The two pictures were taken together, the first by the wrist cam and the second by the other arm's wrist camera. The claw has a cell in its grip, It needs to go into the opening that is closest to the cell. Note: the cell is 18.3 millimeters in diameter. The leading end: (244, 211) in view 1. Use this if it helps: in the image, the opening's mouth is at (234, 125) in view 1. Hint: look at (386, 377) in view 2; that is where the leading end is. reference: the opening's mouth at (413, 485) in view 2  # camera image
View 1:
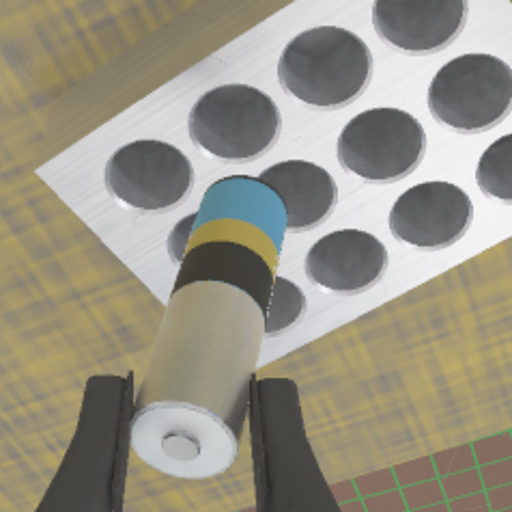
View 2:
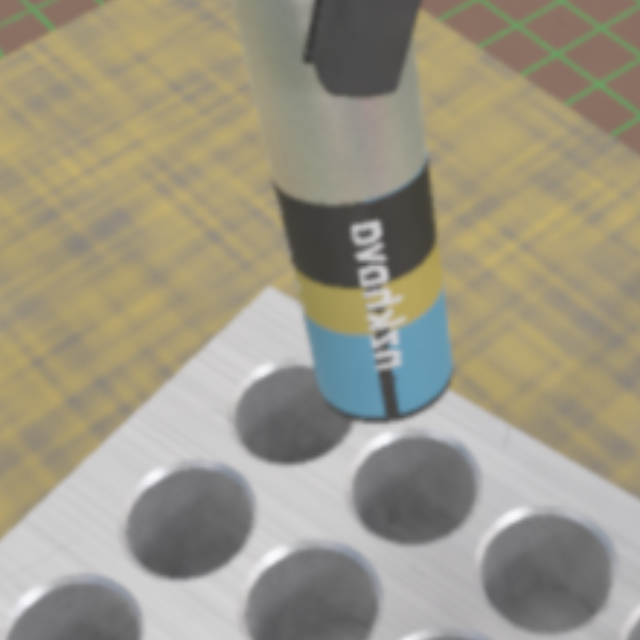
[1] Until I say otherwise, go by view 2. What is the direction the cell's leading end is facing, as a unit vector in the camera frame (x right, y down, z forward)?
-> [0.09, 0.71, 0.69]

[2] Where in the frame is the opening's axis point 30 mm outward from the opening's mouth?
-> (400, 369)

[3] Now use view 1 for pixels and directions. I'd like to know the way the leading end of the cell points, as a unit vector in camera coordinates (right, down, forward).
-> [0.20, -0.61, 0.77]

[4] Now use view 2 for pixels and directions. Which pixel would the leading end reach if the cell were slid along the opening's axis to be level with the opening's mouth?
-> (401, 496)

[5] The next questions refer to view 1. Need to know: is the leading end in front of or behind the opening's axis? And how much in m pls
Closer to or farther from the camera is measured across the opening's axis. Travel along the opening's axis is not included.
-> 0.0025 m behind

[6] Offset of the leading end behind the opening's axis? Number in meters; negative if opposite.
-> 0.0025

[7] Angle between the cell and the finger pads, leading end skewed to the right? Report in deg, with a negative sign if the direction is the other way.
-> 10

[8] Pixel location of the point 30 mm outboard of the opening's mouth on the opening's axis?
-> (237, 199)

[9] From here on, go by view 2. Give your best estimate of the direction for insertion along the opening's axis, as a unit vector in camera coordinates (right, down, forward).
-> [0.04, 0.58, 0.81]

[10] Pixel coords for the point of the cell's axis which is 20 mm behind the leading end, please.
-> (365, 259)

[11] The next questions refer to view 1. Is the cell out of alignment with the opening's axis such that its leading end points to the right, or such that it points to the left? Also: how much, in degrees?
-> 10° right

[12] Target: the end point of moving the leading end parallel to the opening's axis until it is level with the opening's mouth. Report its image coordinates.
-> (240, 133)

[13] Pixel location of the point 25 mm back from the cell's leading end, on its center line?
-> (224, 286)
